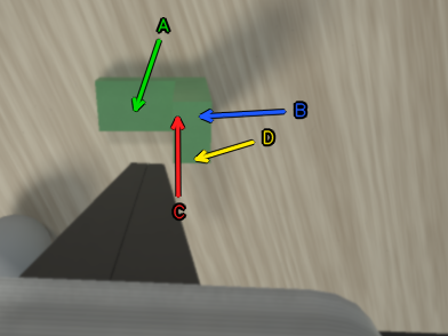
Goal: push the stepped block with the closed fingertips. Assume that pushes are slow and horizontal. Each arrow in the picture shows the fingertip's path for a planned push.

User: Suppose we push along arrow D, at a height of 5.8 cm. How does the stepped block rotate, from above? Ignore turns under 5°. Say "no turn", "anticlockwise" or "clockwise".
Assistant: clockwise
